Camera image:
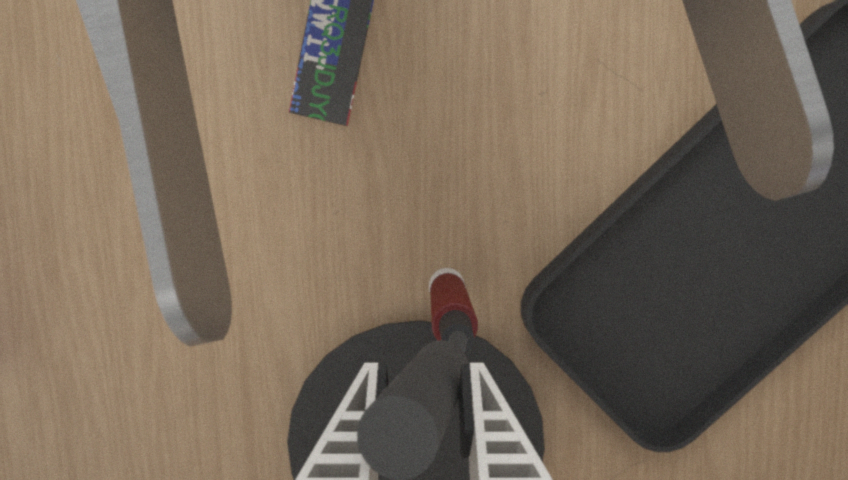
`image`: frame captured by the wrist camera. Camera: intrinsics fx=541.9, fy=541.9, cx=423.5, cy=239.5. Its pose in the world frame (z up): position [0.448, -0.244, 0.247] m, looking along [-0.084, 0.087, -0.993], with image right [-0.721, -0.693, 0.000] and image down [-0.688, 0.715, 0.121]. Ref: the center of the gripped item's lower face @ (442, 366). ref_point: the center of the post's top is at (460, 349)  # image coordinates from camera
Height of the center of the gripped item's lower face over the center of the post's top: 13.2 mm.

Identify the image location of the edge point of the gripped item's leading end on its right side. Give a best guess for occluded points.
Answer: (468, 363)
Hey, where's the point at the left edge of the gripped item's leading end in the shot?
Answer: (416, 369)
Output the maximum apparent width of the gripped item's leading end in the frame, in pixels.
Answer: 54
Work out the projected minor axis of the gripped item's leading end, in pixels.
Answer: 51
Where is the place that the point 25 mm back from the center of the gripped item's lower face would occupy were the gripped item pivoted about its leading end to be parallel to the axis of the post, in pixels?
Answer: (445, 406)
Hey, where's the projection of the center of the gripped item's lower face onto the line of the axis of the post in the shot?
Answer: (463, 365)
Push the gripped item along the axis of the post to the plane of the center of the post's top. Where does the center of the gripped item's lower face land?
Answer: (440, 350)
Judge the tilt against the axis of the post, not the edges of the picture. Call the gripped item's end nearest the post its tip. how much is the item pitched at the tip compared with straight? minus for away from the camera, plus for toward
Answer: -9°
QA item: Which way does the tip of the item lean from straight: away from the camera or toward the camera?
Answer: The tip leans 9° away from the camera.
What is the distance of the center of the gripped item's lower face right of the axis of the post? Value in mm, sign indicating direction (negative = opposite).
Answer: -6
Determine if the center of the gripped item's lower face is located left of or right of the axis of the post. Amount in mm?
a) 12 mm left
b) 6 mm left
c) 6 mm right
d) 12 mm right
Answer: b
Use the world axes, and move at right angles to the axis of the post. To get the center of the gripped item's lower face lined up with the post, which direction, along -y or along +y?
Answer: -y
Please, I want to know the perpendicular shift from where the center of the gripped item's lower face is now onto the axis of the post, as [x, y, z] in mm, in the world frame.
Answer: [-3.9, -4.1, 0.0]
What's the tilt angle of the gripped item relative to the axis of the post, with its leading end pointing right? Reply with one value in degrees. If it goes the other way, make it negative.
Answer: +9
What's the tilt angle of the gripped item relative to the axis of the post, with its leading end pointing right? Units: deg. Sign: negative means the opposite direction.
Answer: +9
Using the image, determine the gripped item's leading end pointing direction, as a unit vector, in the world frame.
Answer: [-0.21, -0.03, -0.98]
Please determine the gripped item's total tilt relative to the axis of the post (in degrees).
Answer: 12
